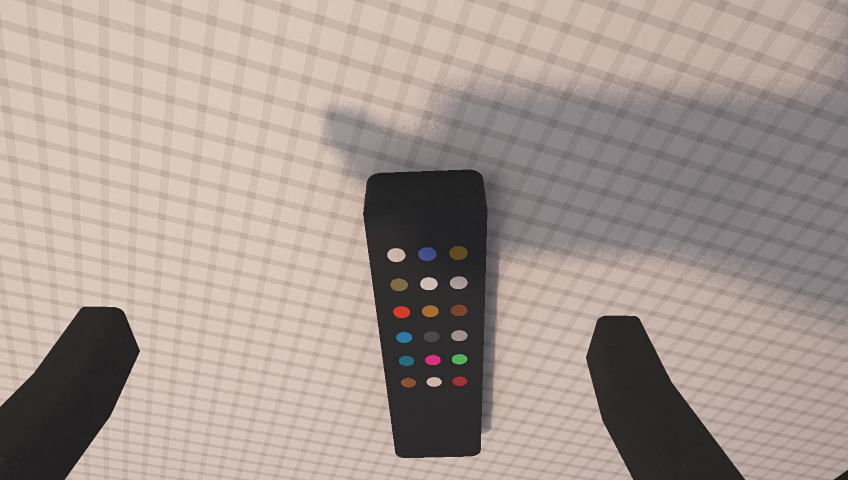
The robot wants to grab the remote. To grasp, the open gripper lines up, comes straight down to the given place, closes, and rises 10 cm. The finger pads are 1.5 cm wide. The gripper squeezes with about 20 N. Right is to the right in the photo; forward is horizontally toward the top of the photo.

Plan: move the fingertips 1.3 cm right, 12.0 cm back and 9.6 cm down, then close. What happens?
It's held firmly, and lifts cleanly.

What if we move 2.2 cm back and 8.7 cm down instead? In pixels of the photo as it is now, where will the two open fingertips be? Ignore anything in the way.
[241, 183] and [528, 189]

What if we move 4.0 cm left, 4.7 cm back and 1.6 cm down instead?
[60, 401] and [411, 406]

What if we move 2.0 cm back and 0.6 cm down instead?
[165, 368] and [572, 374]

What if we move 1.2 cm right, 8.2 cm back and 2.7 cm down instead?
[273, 435] and [569, 439]

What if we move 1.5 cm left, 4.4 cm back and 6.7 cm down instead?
[195, 269] and [484, 275]

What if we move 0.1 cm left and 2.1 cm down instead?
[159, 266] and [569, 273]

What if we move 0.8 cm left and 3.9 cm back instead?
[146, 433] and [534, 439]
